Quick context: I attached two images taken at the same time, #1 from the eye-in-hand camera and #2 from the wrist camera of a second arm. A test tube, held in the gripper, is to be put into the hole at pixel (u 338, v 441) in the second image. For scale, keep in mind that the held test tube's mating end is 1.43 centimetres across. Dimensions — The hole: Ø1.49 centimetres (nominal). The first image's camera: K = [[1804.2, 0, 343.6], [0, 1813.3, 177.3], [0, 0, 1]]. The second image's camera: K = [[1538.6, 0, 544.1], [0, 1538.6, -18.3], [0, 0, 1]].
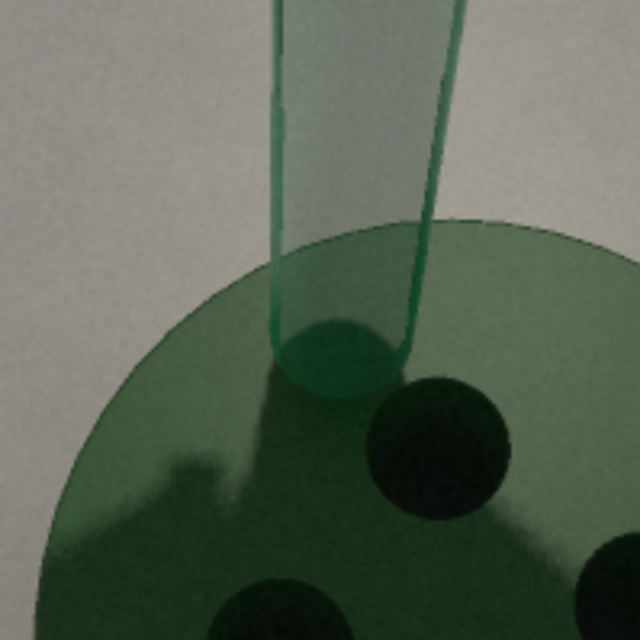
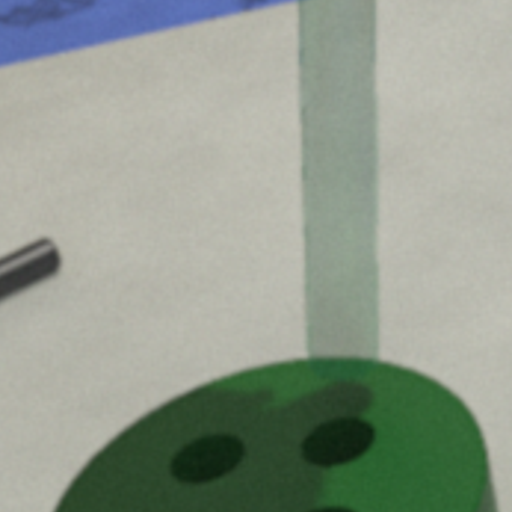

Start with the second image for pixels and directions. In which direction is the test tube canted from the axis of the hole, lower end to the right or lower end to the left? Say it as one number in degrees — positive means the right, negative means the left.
-10.0
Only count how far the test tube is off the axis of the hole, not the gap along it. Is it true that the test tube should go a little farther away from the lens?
No
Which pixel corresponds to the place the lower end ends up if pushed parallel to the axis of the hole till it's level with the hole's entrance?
(351, 398)
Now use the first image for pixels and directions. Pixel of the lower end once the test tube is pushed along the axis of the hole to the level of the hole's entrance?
(342, 360)
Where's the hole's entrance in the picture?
(438, 447)
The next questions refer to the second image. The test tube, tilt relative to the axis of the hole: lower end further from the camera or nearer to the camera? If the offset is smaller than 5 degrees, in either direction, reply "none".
none
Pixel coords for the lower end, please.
(343, 363)
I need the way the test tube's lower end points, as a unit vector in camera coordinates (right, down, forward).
[-0.03, 0.95, 0.32]
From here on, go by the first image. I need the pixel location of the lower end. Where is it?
(341, 337)
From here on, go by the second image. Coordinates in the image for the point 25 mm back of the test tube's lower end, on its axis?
(341, 252)
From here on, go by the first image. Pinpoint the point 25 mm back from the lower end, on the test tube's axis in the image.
(351, 209)
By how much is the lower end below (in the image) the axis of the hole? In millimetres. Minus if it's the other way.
-9.2
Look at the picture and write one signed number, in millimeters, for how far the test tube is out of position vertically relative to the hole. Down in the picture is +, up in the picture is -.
-9.2 mm
